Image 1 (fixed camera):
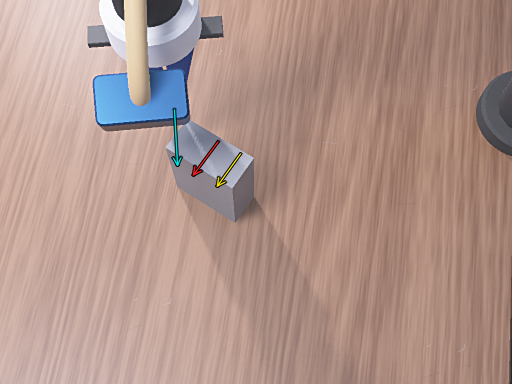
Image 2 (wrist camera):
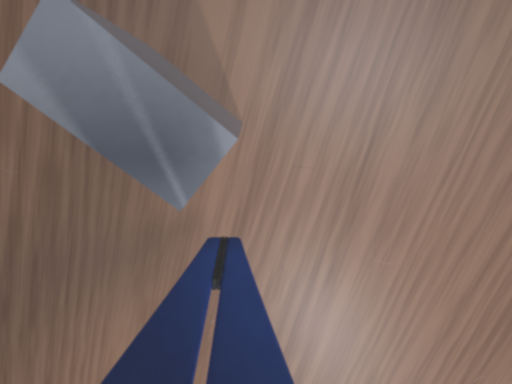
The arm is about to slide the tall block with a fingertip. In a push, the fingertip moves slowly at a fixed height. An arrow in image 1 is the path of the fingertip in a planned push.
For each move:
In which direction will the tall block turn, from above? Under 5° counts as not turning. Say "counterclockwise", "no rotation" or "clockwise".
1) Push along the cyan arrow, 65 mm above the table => counterclockwise
